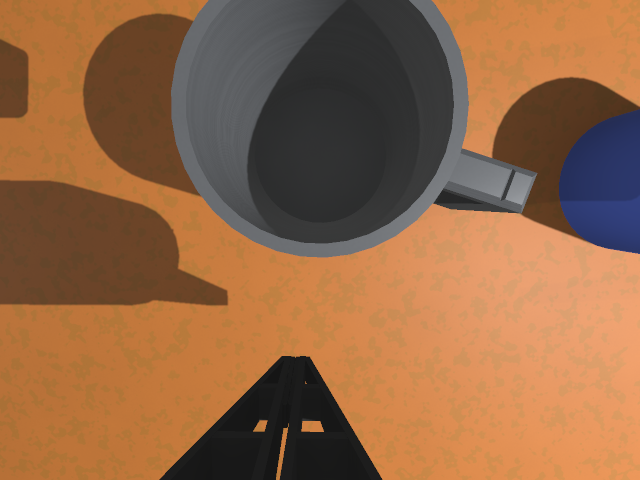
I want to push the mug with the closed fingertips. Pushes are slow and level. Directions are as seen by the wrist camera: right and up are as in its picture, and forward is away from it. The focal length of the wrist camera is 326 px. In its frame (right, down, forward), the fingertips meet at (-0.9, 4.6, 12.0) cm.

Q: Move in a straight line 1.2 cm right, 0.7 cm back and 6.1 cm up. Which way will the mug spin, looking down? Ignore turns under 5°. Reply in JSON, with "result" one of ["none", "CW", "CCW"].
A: {"result": "none"}

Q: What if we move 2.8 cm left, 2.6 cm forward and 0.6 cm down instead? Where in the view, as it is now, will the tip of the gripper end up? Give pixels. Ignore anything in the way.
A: (238, 355)

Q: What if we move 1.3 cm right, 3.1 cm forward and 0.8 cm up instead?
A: (327, 321)

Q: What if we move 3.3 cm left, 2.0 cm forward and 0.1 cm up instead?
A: (221, 345)

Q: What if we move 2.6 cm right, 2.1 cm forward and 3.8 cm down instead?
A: (359, 435)
